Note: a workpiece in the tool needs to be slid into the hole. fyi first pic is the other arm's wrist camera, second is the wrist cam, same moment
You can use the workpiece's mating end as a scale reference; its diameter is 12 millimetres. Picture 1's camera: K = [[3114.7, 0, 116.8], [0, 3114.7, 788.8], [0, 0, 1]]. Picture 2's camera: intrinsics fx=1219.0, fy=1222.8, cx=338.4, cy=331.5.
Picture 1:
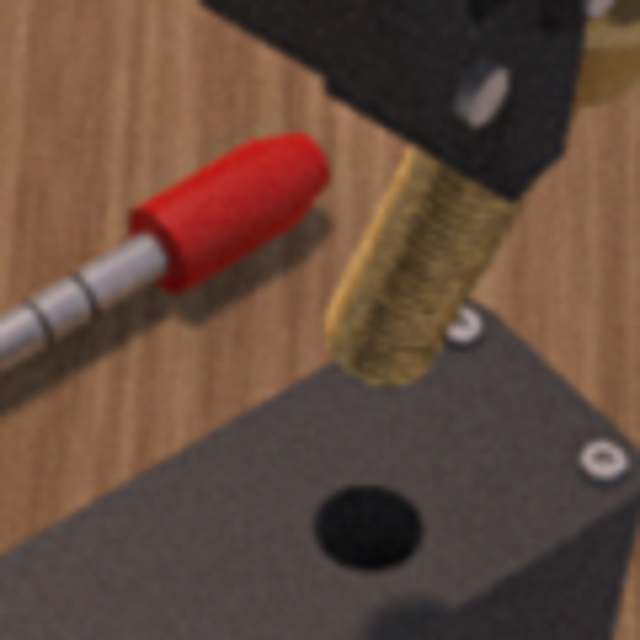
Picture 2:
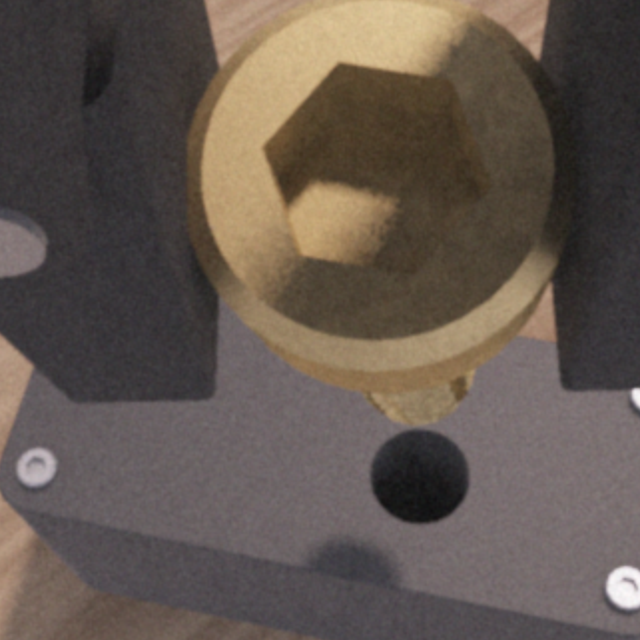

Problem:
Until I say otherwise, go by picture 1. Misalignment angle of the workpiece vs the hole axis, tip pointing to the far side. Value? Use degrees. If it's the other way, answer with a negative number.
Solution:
11
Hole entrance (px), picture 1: [368, 528]
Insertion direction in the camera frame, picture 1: [0.00, 0.54, 0.84]
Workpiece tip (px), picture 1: [380, 336]
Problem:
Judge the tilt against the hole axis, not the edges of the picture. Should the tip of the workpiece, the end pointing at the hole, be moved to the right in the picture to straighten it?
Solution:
Yes
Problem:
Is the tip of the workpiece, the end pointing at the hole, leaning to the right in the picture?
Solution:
No
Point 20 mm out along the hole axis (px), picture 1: [381, 411]
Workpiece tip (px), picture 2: [415, 366]
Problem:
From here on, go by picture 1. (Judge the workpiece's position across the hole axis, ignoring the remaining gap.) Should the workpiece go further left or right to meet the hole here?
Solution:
right
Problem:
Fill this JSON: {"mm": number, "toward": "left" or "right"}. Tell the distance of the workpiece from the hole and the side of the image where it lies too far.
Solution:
{"mm": 1.0, "toward": "left"}
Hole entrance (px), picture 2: [419, 475]
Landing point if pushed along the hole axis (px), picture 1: [358, 530]
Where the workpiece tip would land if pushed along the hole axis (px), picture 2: [412, 471]
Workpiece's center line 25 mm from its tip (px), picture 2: [406, 324]
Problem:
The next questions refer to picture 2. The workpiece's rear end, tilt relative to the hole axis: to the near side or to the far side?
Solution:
Near side
